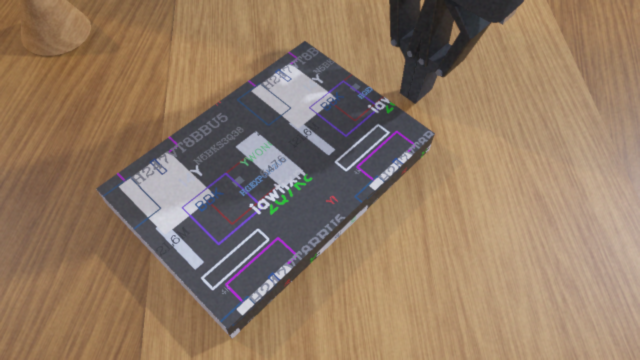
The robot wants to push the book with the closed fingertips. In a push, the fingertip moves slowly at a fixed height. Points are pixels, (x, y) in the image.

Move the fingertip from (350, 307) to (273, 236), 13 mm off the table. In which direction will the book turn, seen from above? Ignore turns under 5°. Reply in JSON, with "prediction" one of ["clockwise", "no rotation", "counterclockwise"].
{"prediction": "clockwise"}
